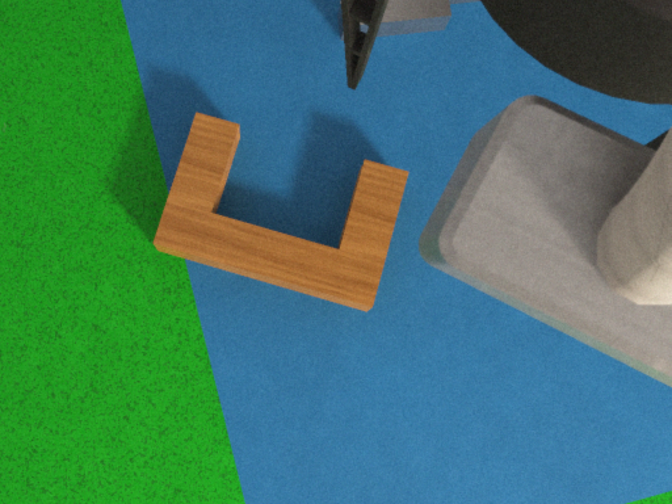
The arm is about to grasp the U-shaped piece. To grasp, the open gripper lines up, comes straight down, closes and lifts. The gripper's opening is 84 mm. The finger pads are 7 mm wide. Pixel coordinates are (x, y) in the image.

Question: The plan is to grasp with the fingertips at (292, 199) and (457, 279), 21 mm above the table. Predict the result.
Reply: The fingers miss it, and close on air.
